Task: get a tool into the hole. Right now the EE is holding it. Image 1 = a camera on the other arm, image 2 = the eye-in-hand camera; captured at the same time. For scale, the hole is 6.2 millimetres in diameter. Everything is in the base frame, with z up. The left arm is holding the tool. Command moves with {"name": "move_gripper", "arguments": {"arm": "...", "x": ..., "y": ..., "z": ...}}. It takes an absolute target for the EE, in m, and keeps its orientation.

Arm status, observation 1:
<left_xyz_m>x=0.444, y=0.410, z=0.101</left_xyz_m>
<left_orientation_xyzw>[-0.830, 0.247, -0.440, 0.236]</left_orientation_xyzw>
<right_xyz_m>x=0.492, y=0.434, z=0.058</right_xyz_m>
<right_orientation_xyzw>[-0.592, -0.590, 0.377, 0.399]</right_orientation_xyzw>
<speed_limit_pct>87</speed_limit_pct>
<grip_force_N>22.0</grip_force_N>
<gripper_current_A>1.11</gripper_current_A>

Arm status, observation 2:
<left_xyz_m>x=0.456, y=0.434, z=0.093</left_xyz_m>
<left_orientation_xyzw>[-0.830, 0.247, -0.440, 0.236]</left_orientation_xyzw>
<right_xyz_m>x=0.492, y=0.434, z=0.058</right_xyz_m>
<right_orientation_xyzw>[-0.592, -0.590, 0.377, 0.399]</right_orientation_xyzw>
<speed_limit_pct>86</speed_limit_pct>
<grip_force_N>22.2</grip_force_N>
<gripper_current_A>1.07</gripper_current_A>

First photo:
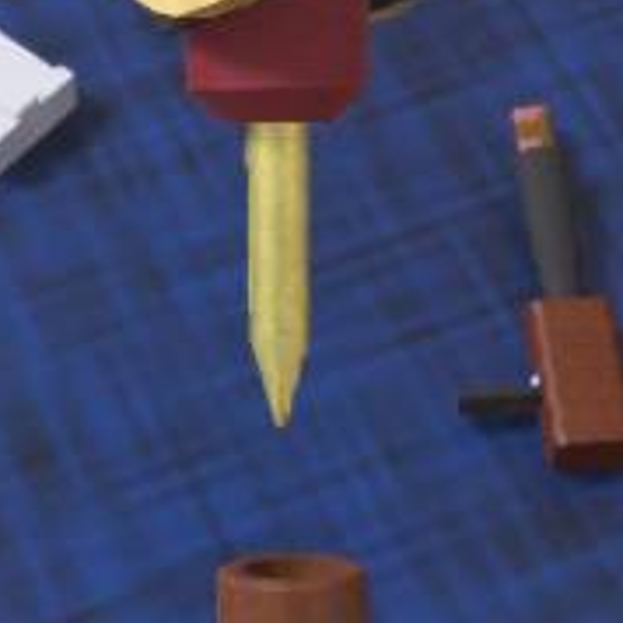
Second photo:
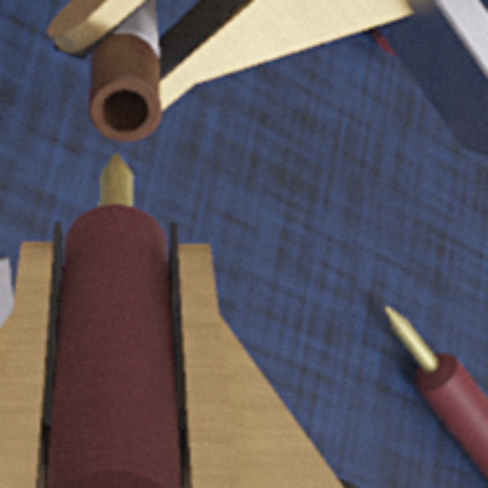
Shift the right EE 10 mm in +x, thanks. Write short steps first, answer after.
Now at x=0.492, y=0.434, z=0.058
Move by x=0.010, y=0.000, z=0.000
x: 0.492 + 0.010 = 0.502
y: 0.434 + 0.000 = 0.434
z: 0.058 + 0.000 = 0.058
Final answer: {"name": "move_gripper", "arguments": {"arm": "right", "x": 0.502, "y": 0.434, "z": 0.058}}
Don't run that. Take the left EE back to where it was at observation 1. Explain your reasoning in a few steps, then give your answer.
Now at x=0.456, y=0.434, z=0.093
Move by x=-0.012, y=-0.024, z=0.008
x: 0.456 - 0.012 = 0.444
y: 0.434 - 0.024 = 0.410
z: 0.093 + 0.008 = 0.101
Final answer: {"name": "move_gripper", "arguments": {"arm": "left", "x": 0.444, "y": 0.410, "z": 0.101}}
